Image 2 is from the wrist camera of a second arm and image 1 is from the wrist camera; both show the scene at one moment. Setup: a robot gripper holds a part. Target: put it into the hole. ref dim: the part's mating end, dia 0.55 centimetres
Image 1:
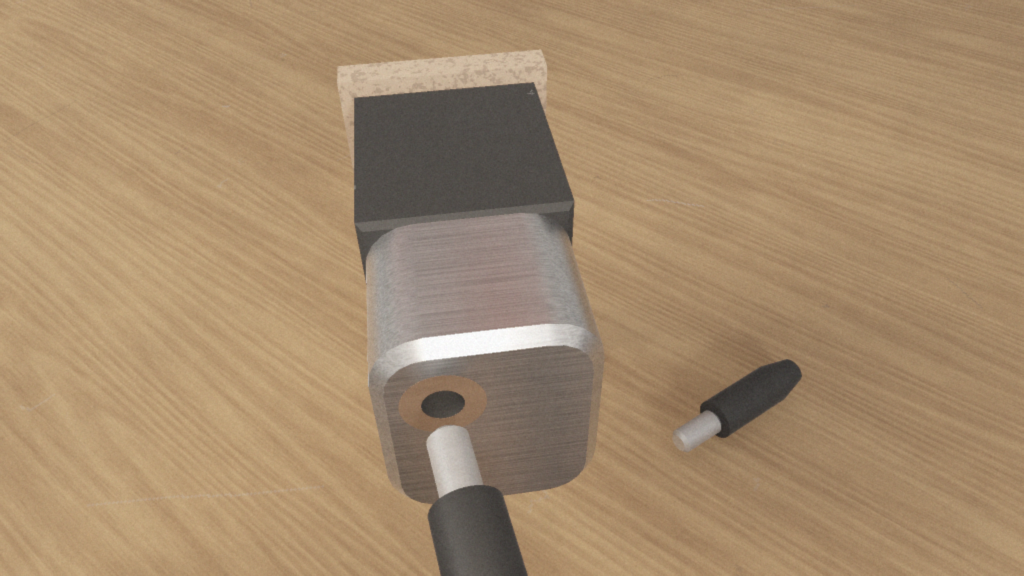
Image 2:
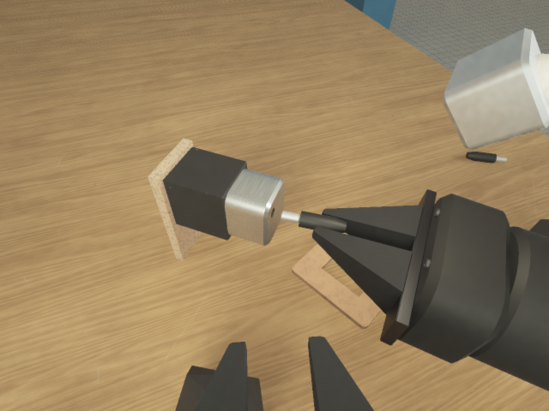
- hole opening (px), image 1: (443, 404)
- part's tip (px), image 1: (446, 434)
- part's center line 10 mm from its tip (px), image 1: (464, 501)
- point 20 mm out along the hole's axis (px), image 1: (457, 542)
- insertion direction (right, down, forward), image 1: [-0.15, -0.68, 0.72]
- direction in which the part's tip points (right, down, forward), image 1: [-0.27, -0.66, 0.70]
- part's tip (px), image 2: (280, 215)
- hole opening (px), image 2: (272, 212)
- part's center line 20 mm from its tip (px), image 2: (316, 221)
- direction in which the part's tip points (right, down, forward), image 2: [-0.98, -0.19, 0.11]
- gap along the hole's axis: 4.9 mm
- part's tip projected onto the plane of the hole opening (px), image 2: (272, 212)
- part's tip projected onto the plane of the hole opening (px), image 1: (443, 404)
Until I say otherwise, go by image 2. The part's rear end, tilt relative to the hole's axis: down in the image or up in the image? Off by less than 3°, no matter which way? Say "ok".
up
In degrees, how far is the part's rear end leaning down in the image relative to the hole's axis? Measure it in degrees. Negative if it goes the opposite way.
-5.4
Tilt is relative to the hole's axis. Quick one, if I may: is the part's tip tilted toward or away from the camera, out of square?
Toward
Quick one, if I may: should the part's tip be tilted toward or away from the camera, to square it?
Away
